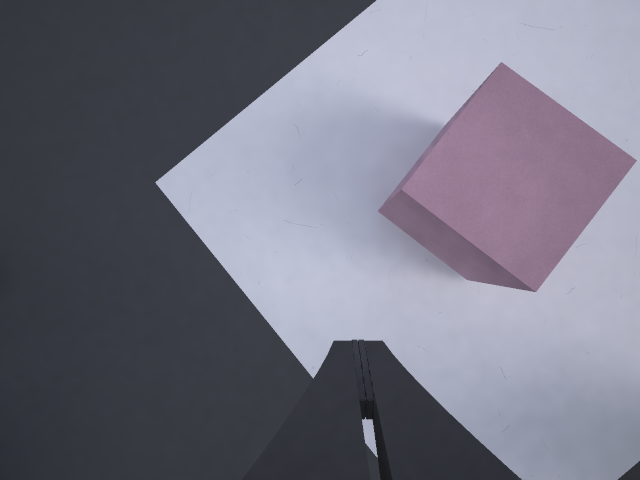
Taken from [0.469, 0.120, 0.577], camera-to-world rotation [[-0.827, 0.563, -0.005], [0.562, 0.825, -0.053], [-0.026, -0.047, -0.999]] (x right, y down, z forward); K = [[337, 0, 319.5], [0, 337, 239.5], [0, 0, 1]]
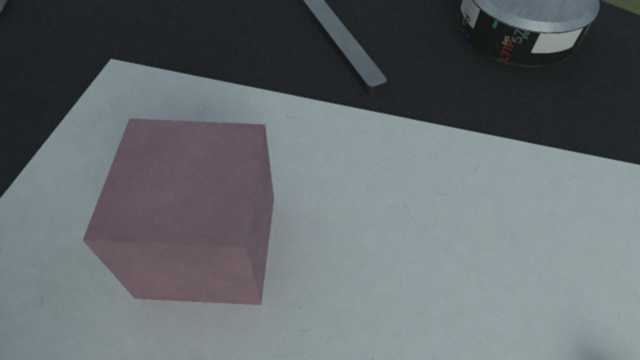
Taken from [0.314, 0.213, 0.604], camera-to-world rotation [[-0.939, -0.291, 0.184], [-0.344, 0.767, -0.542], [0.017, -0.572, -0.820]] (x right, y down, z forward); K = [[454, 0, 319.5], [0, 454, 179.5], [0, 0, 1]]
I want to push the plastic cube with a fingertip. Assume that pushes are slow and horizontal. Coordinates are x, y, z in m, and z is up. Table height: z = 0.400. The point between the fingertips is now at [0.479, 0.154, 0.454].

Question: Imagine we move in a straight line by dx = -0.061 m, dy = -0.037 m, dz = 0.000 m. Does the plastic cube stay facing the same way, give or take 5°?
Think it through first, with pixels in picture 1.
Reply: The push goes from [357, 347] to [437, 170].
In picture 1, it goes mostly up.
The center of mass is at [480, 190]. Projected to the push's height, it's at [512, 177].
The push's line passes left of the center of mass.
Pushing up, left of the center of mass, turns it clockwise.
Answer: No
